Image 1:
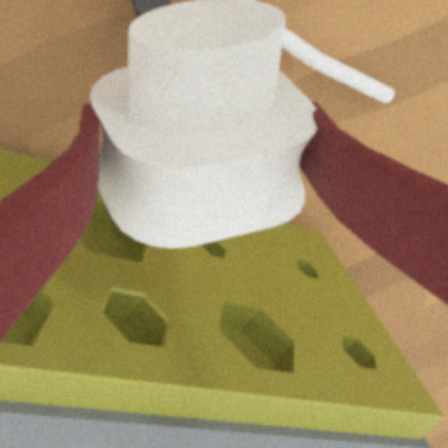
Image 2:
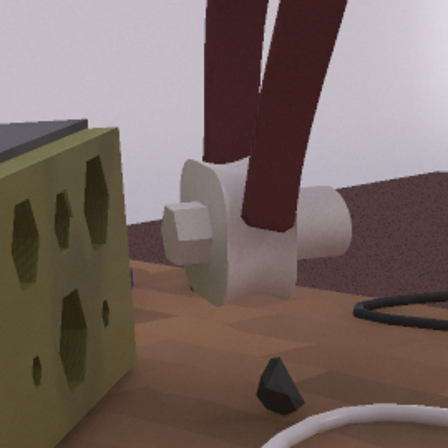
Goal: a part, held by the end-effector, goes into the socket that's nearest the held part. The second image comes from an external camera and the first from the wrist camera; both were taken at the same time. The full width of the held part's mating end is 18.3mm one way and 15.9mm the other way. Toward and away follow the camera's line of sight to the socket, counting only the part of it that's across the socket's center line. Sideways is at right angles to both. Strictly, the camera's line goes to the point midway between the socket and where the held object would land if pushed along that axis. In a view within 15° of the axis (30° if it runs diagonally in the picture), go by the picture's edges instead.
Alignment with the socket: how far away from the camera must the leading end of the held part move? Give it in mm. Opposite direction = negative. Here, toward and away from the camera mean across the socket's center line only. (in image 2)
-1
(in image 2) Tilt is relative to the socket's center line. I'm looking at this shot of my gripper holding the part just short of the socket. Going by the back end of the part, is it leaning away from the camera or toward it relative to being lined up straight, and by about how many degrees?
Away from the camera, 28°
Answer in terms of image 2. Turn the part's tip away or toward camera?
away
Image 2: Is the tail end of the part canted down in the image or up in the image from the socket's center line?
Up
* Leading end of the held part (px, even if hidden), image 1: (193, 212)
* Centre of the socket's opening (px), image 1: (137, 316)
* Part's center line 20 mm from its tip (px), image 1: (199, 142)
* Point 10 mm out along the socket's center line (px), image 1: (156, 288)
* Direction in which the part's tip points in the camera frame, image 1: [0.01, 0.80, 0.60]
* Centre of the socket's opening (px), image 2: (63, 222)
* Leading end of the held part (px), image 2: (169, 234)
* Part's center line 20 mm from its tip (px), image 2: (237, 228)
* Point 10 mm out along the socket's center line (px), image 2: (97, 220)
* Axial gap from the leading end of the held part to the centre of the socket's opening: 31 mm
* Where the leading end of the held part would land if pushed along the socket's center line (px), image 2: (65, 239)
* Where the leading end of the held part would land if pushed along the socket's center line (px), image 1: (132, 301)
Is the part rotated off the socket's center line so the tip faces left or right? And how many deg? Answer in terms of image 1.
22 degrees right
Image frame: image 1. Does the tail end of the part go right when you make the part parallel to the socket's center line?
Yes
